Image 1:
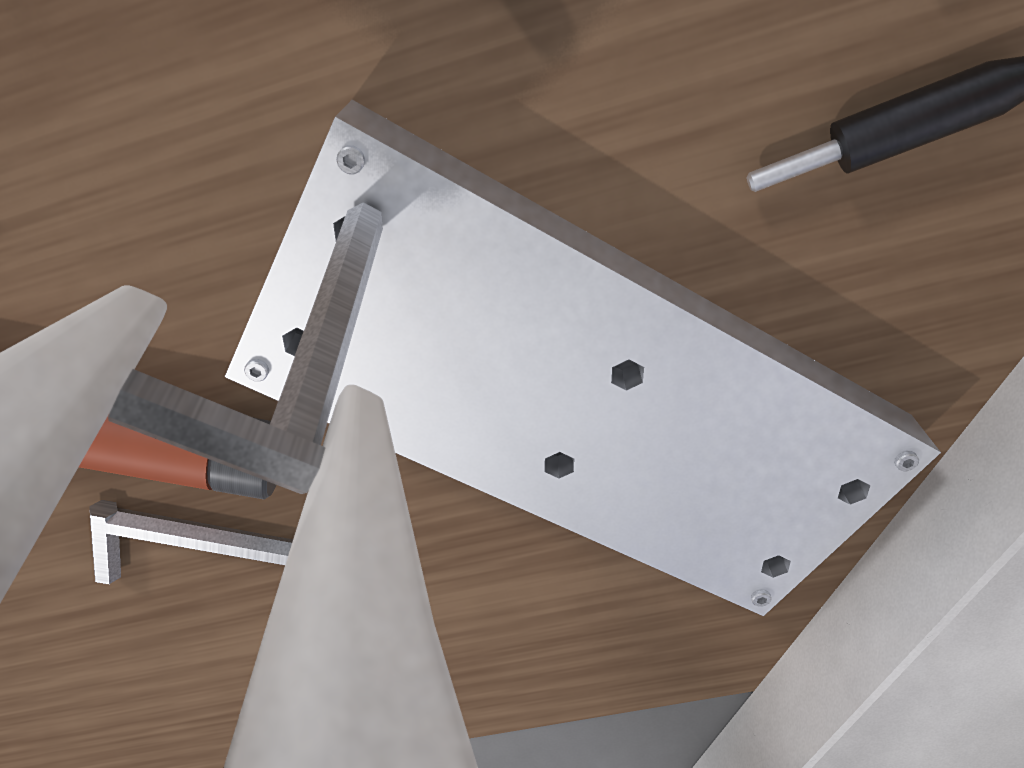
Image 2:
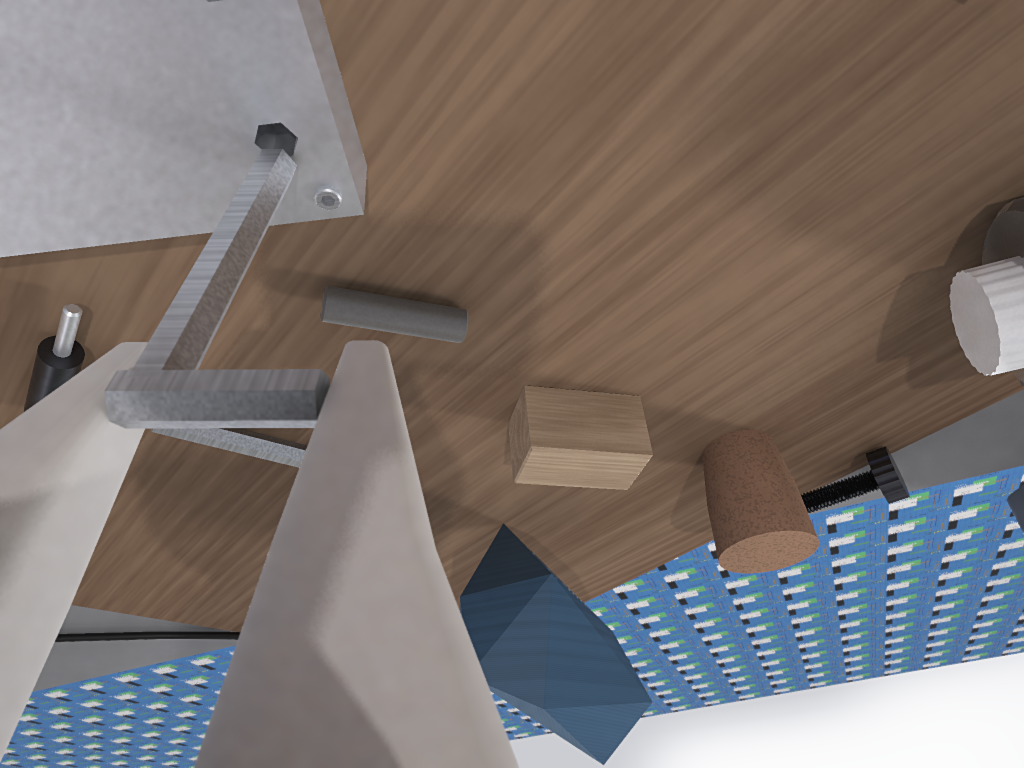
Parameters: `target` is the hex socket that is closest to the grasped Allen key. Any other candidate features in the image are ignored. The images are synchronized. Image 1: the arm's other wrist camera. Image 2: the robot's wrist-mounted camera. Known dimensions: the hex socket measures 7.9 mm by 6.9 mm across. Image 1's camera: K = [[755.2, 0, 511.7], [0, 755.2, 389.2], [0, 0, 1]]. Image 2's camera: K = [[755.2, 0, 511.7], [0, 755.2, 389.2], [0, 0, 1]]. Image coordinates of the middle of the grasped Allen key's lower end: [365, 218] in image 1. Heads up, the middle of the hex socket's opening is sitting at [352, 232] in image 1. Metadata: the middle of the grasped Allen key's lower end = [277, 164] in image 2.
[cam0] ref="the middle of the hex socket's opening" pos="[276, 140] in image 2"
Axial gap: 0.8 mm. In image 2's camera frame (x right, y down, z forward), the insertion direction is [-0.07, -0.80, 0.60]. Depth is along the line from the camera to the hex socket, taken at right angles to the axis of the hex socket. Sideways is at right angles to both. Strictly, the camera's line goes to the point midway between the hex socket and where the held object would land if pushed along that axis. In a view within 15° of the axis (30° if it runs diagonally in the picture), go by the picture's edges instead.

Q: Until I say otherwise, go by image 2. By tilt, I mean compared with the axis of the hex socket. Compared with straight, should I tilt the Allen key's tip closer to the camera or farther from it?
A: Closer to the camera.
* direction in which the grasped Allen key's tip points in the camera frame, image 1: [0.03, -0.69, 0.73]
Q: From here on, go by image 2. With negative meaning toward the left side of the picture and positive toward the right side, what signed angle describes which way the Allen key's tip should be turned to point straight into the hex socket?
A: -9°
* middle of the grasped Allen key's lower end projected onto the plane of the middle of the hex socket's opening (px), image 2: [277, 161]
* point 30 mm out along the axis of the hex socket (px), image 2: [254, 257]
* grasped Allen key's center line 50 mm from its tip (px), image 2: [182, 339]
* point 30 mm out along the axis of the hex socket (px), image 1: [315, 298]
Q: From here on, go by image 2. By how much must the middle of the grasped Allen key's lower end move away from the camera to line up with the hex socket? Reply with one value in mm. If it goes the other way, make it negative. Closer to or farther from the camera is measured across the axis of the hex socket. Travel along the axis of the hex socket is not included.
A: -4
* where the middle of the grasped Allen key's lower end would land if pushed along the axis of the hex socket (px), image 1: [366, 217]
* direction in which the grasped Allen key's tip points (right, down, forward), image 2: [0.03, -0.69, 0.73]
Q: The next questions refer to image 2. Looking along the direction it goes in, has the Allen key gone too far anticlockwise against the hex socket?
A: No
